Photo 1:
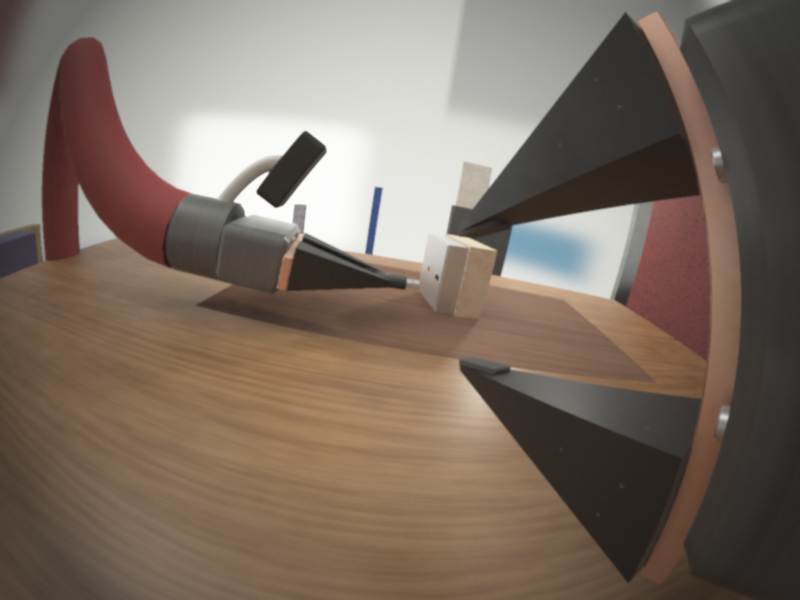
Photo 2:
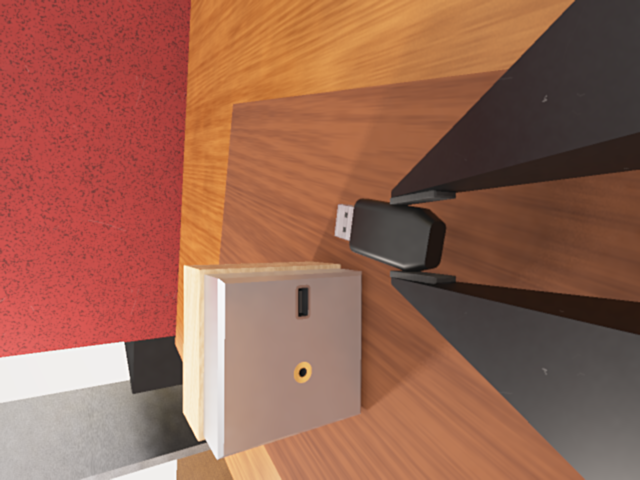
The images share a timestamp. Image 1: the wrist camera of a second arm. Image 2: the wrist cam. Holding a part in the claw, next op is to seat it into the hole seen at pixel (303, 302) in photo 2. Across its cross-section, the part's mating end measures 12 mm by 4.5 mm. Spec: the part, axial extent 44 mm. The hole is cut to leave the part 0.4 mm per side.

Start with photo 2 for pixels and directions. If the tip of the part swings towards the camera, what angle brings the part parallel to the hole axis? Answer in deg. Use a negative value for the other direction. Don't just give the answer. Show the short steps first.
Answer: Tip at (341, 220)
30 mm back along its center line: (399, 235)
If it were straight, that would be at (399, 215)
The difference has a component of 3.4 px further from the camera
At about 2.45 px/mm, that's 3.4 / 2.45 = 1.4 mm
Its rear end leans asin(1.4 / 30) = 3° that way, so its tip points nearer to the camera
Answer: -3
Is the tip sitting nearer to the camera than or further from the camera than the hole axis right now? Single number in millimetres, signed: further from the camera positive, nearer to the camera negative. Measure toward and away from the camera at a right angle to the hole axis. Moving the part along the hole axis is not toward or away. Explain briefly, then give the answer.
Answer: Photo 2: tip at (341, 220), hole at (303, 302)
Photo 1: tip at (419, 284), hole at (437, 277)
Let g be the gap along the axis, d the offset away from photo 2's camera, and s the offset downward in photo 2
s ≈ -34.4 mm
In photo 2 it looks 4.9 mm out along the axis: 0.51 g + 0.84 d + 0.18 s = 4.9
In photo 1 it looks 15.4 mm out along the axis: 0.94 g + 0.13 d + 0.33 s = 15.4
Solving: g = 29.1 mm, d = -4.4 mm
Answer: -4.4
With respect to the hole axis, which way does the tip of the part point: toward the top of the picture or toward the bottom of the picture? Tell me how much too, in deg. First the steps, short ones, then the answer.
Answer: Tip at (341, 220)
30 mm back along its center line: (399, 235)
If it were straight, that would be at (399, 215)
The difference has a component of 19.5 px toward the bottom of the picture
At about 3.29 px/mm, that's 19.5 / 3.29 = 5.9 mm
Its rear end leans asin(5.9 / 30) = 11° that way, so its tip points toward the top of the picture
Answer: 11° up
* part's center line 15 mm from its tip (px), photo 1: (402, 282)
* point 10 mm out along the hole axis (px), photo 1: (428, 276)
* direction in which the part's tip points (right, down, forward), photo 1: [0.99, 0.13, 0.05]
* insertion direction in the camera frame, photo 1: [0.97, 0.08, 0.24]
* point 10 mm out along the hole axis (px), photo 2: (314, 305)
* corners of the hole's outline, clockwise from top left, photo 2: (297, 288), (308, 287), (308, 315), (297, 317)
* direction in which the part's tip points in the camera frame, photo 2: [-0.54, -0.20, 0.82]
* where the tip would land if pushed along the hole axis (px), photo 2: (302, 223)
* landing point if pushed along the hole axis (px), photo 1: (448, 287)
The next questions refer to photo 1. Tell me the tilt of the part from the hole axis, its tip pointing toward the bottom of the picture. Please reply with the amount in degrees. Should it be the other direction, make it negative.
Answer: 2
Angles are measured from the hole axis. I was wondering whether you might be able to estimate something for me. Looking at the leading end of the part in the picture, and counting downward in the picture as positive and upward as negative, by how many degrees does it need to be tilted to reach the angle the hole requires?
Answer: -2°
